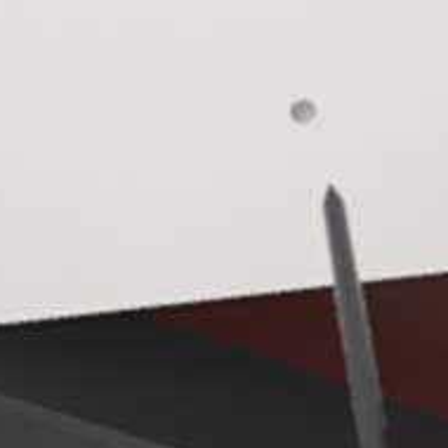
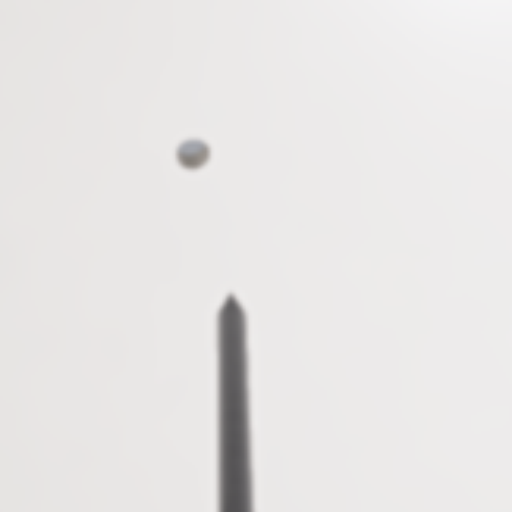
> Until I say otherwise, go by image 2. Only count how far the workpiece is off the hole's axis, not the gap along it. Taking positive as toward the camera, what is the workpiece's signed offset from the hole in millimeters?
-2.3 mm

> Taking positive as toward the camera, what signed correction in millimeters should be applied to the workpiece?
+2.3 mm

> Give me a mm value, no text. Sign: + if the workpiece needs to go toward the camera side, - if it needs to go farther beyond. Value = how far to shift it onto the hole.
2.3

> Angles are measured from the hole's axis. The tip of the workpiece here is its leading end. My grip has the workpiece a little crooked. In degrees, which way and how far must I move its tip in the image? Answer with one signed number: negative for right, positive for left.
6°

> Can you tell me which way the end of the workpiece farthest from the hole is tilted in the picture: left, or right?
Left

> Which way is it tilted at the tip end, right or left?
right

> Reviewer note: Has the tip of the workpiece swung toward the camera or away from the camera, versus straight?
The tip has swung 2° away from the camera.

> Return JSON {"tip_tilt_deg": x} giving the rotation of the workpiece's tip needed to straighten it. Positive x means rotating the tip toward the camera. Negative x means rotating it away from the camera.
{"tip_tilt_deg": 2}
